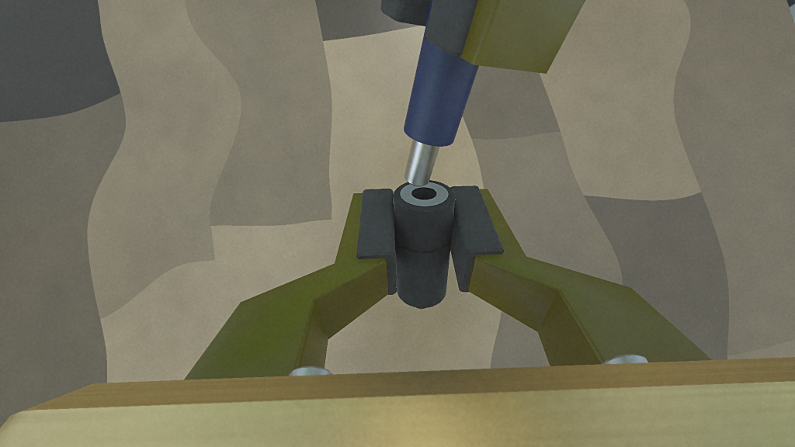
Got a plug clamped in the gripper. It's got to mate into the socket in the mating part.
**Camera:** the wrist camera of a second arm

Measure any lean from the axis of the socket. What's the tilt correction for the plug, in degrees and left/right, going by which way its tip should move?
13° right
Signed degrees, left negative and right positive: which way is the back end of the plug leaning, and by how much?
+13°
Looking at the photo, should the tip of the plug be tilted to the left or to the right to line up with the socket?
To the right.
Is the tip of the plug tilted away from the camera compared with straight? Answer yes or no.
yes
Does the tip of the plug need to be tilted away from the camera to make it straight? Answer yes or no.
no
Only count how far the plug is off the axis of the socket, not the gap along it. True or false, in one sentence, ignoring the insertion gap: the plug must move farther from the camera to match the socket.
True, it must move farther from the camera.
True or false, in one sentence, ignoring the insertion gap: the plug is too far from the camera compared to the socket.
False, it is not too far from the camera.
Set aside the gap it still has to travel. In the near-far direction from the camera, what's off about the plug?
It's too near the camera.
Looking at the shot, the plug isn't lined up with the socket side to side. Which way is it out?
Left
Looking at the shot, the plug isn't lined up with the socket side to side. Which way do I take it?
Right
